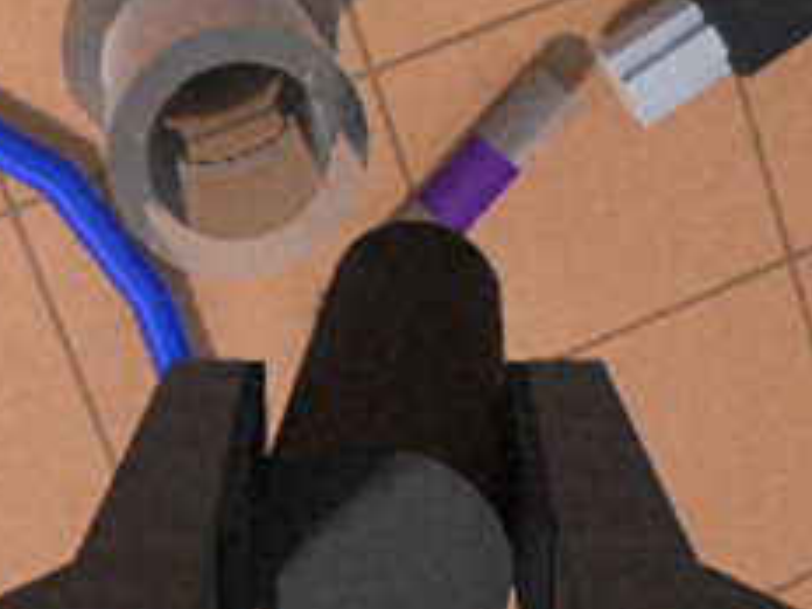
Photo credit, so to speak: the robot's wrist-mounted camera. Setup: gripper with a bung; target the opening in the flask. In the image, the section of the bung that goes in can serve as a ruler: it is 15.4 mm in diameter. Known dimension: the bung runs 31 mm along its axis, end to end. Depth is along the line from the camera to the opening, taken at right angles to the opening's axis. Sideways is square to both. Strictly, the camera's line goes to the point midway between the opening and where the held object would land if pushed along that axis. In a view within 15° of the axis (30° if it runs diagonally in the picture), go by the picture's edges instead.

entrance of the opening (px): (240, 152)
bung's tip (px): (415, 299)
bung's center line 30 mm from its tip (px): (377, 555)
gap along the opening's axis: 13.2 mm
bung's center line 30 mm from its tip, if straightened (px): (528, 507)
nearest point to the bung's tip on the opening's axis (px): (257, 204)
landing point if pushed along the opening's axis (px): (382, 239)

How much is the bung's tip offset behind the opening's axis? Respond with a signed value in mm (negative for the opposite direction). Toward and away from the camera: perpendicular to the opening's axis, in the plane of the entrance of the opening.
13.3

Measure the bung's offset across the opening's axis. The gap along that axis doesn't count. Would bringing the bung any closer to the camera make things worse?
No

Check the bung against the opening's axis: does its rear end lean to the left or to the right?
left

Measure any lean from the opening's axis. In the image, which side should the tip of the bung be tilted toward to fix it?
Left

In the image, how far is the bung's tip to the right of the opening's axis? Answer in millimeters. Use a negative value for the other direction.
8.3

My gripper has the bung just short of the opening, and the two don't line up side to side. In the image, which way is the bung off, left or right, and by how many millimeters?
Right, 8.3 mm
